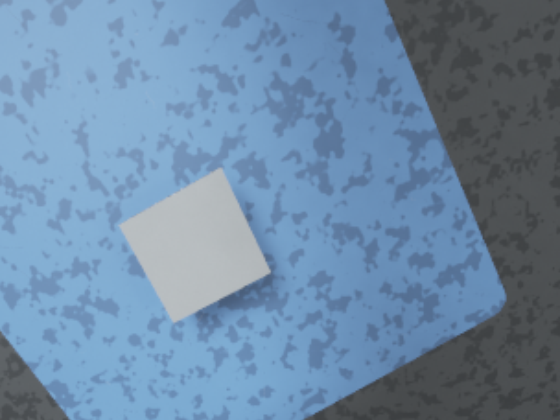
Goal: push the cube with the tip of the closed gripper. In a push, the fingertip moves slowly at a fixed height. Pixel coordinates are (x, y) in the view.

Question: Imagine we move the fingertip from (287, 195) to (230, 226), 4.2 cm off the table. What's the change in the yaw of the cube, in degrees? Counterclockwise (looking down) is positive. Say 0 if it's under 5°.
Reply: 0
